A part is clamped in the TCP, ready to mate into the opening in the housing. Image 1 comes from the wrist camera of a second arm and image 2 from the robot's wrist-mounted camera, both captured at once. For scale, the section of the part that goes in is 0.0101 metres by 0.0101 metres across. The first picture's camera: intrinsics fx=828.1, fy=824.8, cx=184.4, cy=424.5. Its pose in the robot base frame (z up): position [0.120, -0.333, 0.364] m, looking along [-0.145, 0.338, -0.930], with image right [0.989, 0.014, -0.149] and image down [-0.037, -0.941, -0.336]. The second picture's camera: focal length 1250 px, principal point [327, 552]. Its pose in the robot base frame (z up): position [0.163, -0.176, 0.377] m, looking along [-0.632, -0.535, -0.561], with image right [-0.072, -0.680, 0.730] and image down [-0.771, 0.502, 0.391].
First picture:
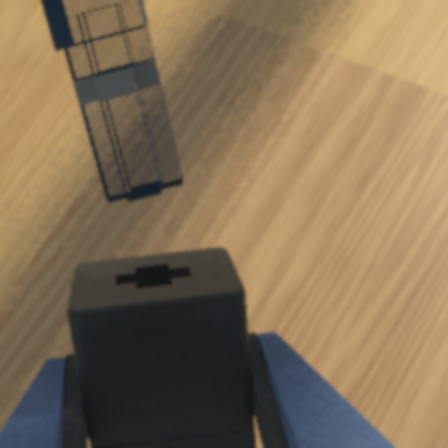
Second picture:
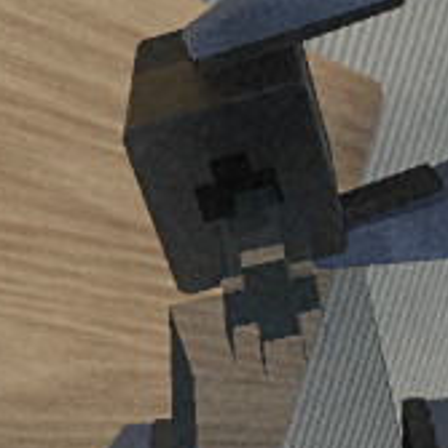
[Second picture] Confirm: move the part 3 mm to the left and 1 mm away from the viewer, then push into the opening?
No. Tilt the part's rear end 8 degrees toward the viewer, pivoting on its tip. Twist it 3 degrees anticlockwise, as seen from its rear end. Then make that move, and push it straight in.
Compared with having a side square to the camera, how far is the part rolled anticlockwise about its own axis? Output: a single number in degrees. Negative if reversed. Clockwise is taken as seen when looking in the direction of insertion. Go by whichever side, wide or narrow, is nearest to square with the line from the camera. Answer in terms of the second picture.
7
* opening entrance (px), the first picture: [153, 275]
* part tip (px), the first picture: [146, 190]
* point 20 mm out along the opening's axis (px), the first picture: [134, 124]
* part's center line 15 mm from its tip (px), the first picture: [114, 68]
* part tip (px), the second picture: [263, 226]
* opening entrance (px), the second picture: [239, 194]
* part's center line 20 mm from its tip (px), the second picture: [276, 329]
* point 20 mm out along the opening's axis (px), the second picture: [241, 266]
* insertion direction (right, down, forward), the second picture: [-0.07, -0.63, 0.77]
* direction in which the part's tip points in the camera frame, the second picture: [-0.10, -0.73, 0.68]
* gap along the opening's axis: 12 mm
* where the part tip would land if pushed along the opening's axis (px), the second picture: [260, 185]
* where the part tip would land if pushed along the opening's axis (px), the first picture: [157, 281]
